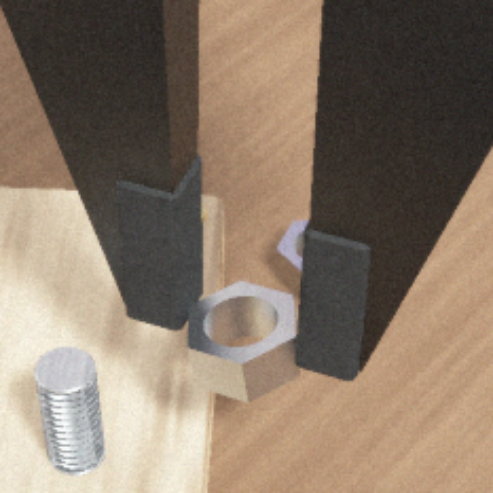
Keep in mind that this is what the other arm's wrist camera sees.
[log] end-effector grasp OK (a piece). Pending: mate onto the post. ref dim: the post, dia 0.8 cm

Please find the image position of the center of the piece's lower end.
[247, 361]
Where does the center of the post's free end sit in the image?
[64, 368]
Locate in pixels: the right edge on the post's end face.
[95, 366]
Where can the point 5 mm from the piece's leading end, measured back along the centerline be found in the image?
[242, 332]
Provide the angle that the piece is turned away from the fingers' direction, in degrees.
9 degrees
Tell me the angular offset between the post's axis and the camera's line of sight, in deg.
42 degrees
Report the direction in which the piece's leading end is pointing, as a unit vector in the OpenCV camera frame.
[0.15, 0.68, 0.71]
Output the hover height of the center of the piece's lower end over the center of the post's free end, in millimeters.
1.3 mm
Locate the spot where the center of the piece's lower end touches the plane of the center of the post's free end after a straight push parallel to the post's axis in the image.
[247, 368]
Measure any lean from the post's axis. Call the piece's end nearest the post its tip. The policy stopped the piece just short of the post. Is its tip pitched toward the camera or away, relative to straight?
Its tip is pitched toward the camera.
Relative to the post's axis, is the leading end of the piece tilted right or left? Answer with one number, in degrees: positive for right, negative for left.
8
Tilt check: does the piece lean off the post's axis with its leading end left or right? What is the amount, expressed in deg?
Right, 8 degrees
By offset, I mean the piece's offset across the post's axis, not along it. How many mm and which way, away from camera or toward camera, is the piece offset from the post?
1.6 mm toward the camera.
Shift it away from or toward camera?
Away
